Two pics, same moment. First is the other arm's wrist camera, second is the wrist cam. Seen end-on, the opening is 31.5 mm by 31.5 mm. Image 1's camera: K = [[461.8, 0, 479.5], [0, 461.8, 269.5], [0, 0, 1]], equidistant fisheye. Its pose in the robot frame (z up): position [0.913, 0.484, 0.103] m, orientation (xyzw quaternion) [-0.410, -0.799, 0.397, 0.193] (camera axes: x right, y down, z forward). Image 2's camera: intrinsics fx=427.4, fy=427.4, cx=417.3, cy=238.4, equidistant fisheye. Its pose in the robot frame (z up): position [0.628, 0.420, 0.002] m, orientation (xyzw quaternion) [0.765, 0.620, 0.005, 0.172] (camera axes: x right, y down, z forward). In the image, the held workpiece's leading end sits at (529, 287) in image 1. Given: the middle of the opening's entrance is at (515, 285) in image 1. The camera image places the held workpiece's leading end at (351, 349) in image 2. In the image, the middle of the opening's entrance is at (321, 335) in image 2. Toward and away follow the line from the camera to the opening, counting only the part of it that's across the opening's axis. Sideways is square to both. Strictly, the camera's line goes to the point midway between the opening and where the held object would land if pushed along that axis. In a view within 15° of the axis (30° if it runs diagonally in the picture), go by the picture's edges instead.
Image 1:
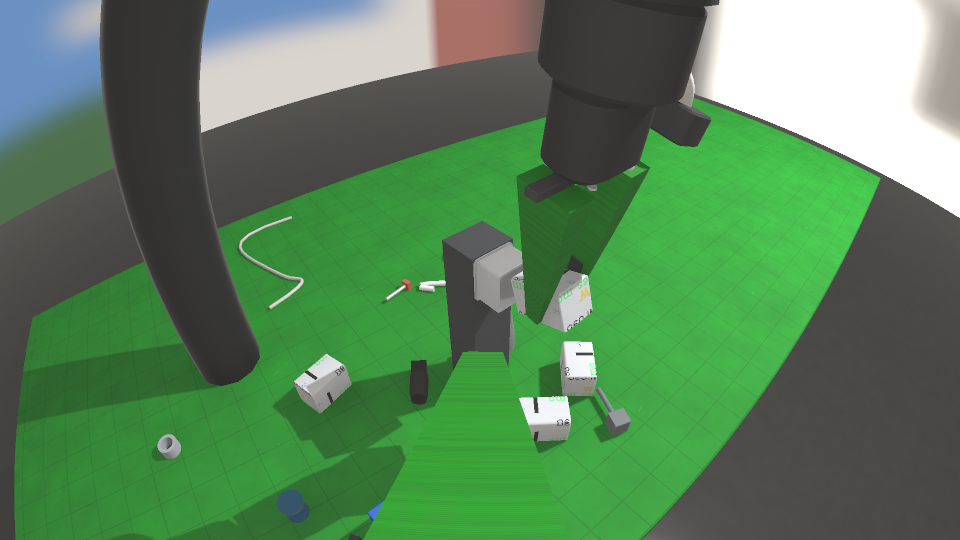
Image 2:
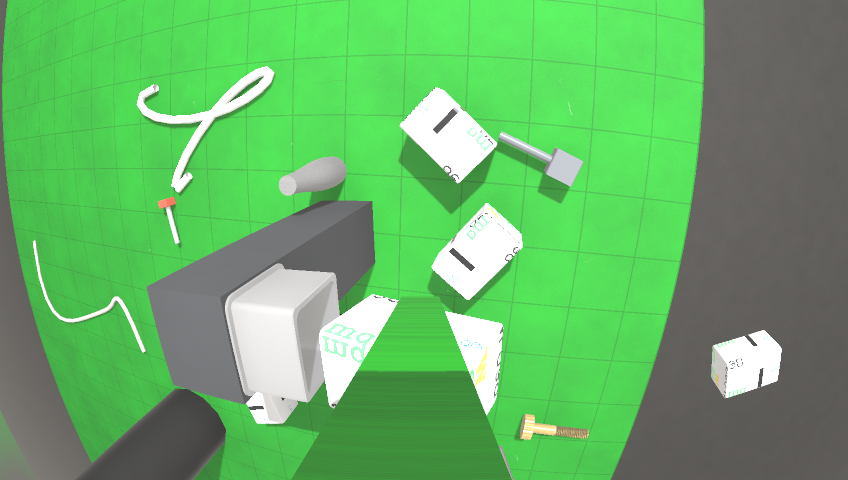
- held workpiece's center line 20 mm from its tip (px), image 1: (548, 294)
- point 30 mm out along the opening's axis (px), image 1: (544, 305)
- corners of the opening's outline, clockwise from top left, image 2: (295, 314), (334, 278), (341, 351), (309, 396)
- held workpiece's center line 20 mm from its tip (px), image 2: (404, 366)
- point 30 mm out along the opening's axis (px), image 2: (404, 344)
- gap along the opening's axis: 14 mm
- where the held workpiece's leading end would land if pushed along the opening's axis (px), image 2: (313, 345)
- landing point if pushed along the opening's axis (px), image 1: (515, 278)
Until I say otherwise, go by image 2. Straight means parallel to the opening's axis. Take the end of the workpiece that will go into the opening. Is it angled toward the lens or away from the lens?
Away from the lens
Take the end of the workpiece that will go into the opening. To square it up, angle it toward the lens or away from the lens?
Toward the lens
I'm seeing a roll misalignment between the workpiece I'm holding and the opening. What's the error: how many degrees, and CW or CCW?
2° CCW
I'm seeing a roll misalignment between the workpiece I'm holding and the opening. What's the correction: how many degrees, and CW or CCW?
2° CW
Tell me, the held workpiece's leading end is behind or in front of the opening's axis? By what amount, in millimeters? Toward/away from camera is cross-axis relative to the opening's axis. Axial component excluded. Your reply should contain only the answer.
in front, 6 mm
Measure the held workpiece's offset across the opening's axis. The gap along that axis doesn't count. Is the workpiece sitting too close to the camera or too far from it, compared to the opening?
Too close
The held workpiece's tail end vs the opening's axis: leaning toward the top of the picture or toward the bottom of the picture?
down
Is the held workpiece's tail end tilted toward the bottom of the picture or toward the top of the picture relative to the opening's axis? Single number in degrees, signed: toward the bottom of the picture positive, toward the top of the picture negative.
10
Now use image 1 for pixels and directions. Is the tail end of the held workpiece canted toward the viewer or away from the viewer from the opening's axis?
toward
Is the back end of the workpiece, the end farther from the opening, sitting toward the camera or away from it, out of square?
Toward the camera
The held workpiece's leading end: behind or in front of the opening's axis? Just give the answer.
in front
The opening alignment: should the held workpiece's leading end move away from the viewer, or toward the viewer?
away
